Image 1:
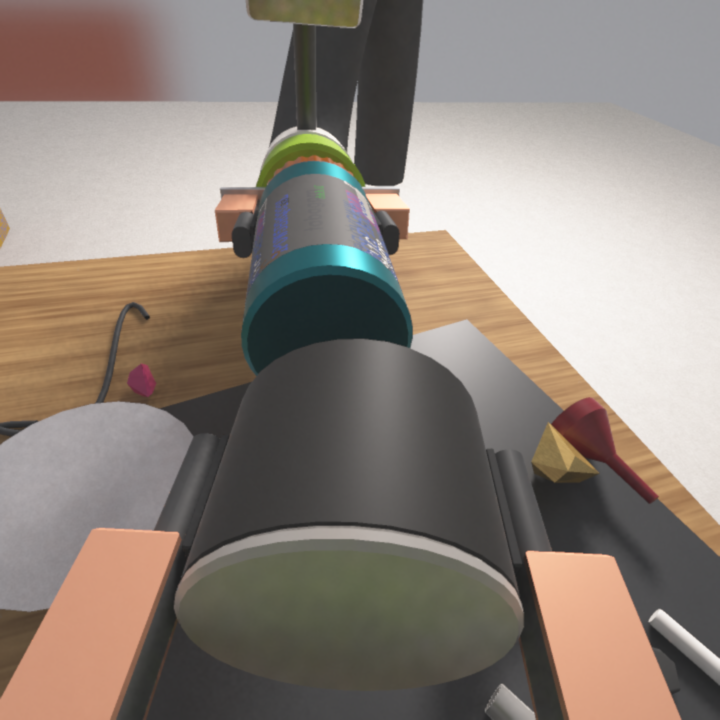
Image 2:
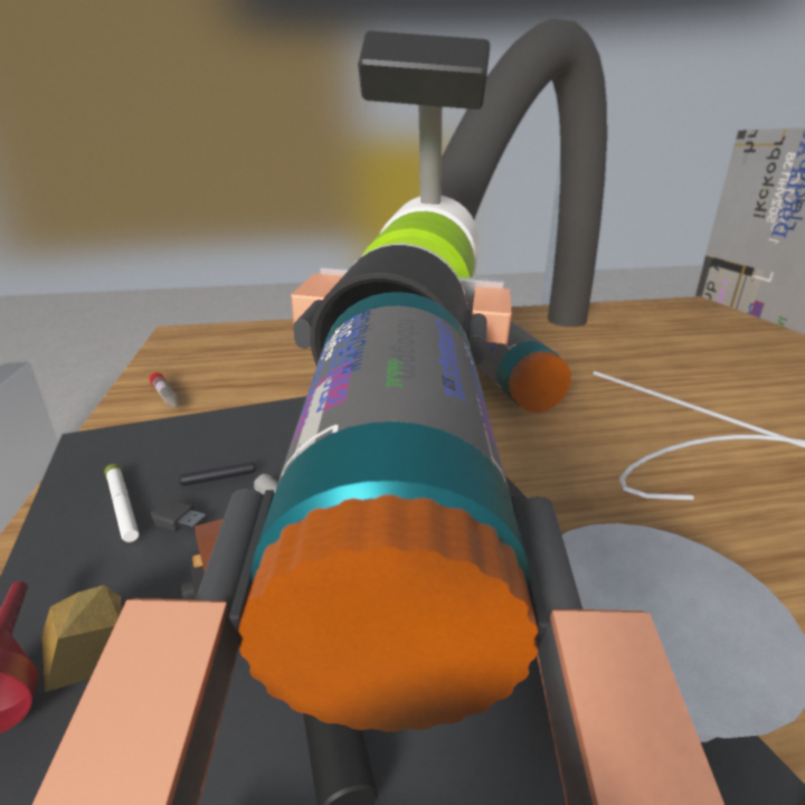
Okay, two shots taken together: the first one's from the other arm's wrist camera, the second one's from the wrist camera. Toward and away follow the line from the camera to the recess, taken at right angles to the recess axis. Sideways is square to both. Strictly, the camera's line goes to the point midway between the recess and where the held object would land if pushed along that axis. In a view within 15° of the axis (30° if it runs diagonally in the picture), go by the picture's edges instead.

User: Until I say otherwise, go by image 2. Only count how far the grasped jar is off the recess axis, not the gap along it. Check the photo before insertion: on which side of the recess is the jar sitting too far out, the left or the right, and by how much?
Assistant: The right, 7 mm
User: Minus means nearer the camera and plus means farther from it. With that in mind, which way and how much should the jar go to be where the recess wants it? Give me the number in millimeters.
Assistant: +12 mm
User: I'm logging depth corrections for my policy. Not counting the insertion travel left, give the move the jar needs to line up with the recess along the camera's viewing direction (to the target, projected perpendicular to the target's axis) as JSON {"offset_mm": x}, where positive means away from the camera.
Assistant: {"offset_mm": 12}
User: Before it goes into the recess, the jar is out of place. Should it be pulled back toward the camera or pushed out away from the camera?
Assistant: Pushed out
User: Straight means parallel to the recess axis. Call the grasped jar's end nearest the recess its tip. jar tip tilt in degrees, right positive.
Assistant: -8
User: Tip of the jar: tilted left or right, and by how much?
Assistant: Left by 8°
